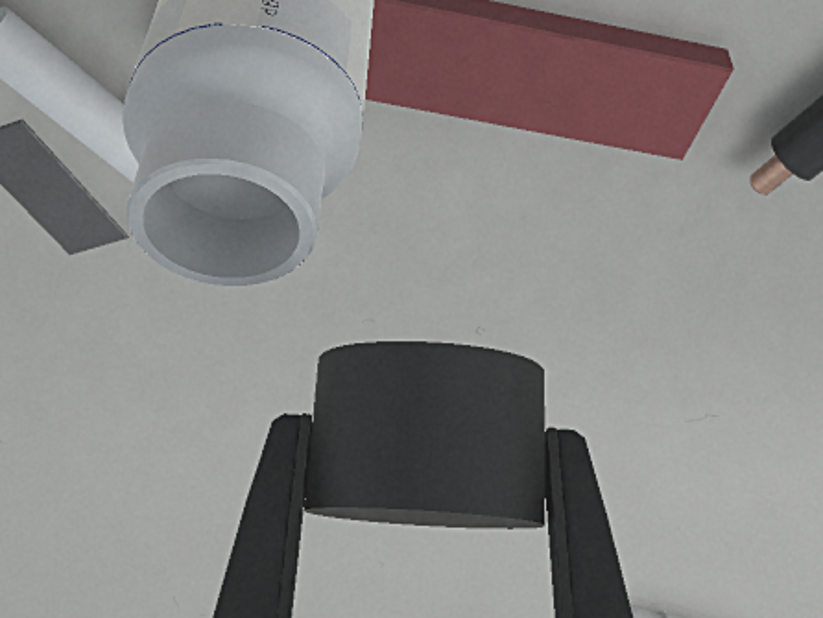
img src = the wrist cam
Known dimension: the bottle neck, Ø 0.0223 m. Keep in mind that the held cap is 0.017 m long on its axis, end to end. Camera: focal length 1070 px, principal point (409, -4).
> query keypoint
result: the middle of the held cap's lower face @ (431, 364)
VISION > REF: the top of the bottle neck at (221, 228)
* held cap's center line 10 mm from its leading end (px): (427, 453)
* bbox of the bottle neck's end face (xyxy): [129, 164, 312, 285]
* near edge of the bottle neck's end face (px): (221, 165)
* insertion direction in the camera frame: [0.03, -0.61, 0.79]
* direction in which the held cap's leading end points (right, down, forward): [0.06, -0.87, 0.49]
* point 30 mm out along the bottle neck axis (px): (167, 477)
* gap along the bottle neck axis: 5 mm
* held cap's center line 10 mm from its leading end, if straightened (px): (429, 441)
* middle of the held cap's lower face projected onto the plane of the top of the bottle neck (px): (431, 326)
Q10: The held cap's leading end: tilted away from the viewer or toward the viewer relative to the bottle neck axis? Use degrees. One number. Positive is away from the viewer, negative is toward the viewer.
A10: -23
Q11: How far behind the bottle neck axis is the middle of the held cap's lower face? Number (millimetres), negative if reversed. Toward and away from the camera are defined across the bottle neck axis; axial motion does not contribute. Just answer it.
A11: 15
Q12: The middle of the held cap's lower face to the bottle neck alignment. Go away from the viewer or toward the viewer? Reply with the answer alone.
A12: toward
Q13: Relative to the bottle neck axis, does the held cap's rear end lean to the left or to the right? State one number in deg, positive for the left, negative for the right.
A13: -1
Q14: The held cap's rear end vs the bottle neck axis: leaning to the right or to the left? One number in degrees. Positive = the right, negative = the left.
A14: 1
